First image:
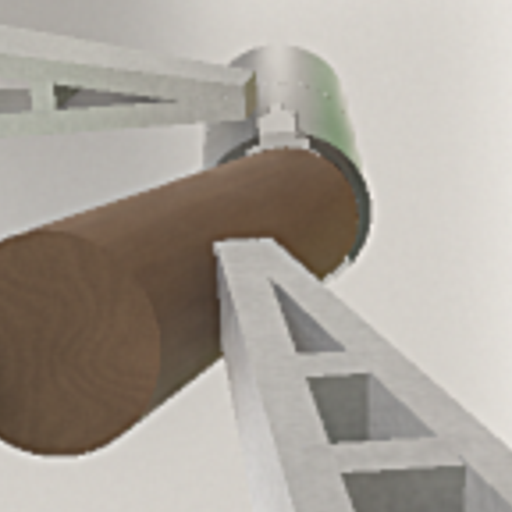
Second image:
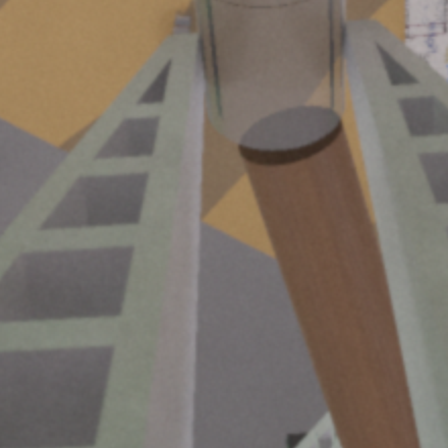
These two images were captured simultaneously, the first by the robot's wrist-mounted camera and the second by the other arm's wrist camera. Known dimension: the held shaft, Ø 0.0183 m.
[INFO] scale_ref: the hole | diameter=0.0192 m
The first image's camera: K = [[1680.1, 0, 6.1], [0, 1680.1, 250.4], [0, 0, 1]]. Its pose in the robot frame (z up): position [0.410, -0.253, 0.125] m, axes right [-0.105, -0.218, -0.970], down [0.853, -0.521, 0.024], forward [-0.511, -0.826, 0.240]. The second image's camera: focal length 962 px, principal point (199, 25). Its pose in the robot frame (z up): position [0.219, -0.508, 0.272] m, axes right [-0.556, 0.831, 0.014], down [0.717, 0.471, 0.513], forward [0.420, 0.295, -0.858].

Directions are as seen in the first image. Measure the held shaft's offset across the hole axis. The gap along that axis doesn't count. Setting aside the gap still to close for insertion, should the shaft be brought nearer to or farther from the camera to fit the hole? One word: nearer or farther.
farther

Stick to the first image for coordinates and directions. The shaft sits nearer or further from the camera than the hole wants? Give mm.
Nearer, 2.2 mm.

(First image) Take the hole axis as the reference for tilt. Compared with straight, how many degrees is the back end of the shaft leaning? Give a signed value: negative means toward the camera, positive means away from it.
-12.8°

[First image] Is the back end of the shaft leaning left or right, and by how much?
Left, 12.3°
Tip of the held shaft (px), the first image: (287, 217)
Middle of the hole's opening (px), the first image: (284, 214)
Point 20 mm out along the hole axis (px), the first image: (288, 265)
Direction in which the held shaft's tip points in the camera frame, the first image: [0.36, -0.13, 0.92]
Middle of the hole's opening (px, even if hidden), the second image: (275, 101)
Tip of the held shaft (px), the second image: (289, 134)
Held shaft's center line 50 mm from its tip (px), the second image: (359, 354)
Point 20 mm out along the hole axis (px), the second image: (280, 187)
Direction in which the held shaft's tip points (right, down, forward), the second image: [-0.30, -0.88, -0.38]
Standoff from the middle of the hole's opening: 7.8 mm
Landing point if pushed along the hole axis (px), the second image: (288, 99)
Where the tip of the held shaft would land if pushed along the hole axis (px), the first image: (285, 199)

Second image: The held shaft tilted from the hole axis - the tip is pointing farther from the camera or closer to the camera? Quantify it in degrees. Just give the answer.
Farther, 12.1°
